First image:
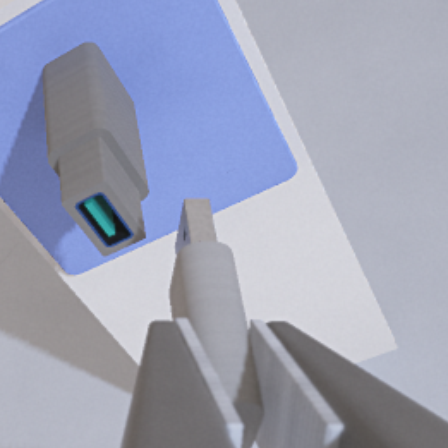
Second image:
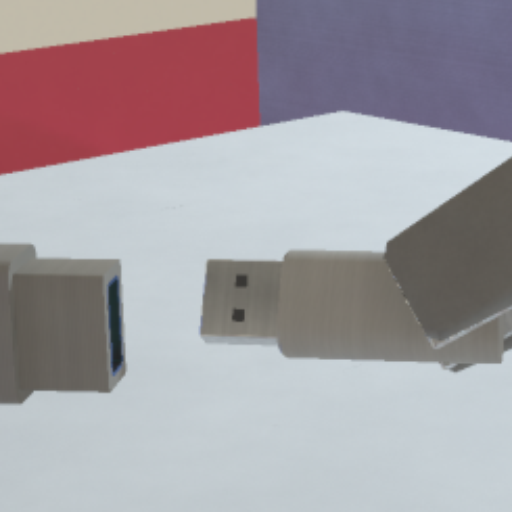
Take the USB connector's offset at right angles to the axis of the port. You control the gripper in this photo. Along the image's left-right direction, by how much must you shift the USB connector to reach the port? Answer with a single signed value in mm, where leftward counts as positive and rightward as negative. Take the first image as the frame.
+15.5 mm
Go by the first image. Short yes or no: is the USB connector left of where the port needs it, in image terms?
No
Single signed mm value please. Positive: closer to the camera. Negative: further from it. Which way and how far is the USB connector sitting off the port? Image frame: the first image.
4.6
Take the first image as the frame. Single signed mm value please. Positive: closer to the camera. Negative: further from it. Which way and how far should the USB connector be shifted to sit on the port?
-4.6
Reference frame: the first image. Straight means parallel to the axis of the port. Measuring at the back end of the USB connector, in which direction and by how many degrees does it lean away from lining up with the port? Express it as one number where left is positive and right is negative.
+2°
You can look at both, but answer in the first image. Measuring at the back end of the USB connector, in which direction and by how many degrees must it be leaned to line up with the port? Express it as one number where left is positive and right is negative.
-2°
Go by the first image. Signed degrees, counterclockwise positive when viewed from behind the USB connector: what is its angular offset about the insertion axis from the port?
-33
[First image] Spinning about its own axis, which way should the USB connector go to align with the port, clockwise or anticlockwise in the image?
It should go anticlockwise.
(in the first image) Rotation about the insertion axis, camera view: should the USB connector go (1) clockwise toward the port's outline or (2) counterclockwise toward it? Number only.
2
